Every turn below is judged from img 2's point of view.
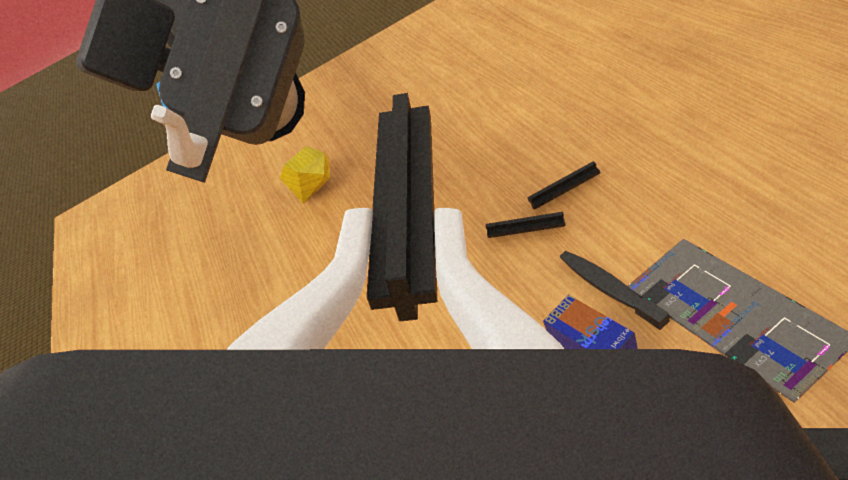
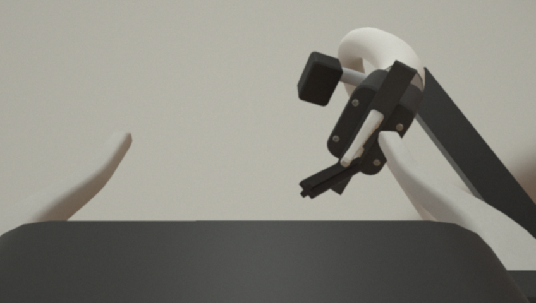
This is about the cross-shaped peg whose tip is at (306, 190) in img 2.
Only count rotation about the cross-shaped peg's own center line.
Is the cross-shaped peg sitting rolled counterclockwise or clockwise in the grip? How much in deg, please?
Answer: Clockwise, 10°
